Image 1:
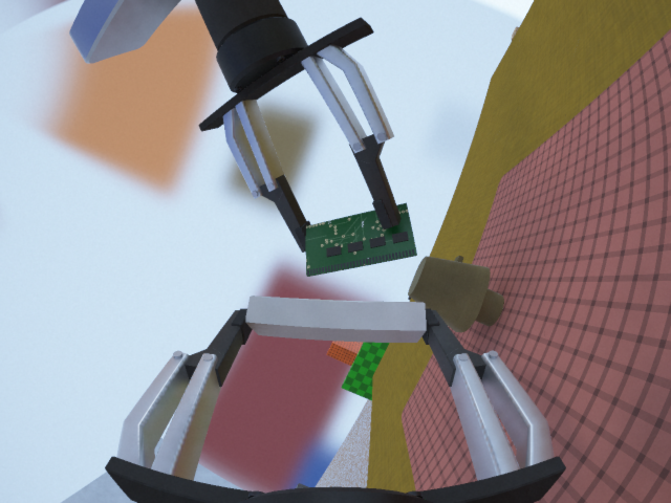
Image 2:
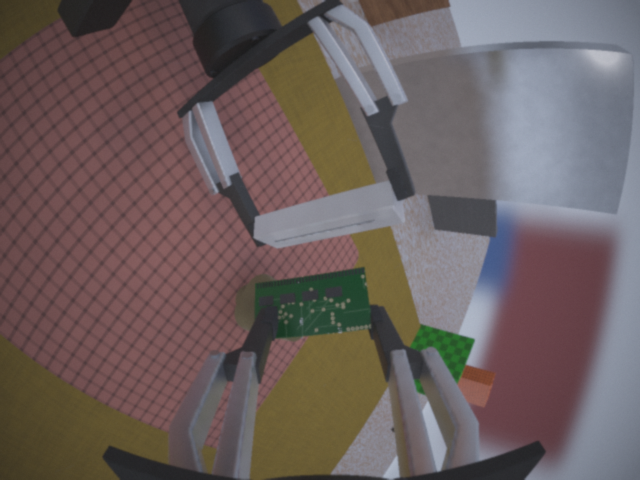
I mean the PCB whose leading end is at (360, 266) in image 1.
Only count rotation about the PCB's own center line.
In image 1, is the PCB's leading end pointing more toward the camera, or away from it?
toward
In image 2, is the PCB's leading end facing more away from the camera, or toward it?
away
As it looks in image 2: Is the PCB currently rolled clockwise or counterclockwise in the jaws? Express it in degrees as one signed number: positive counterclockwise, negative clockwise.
+14
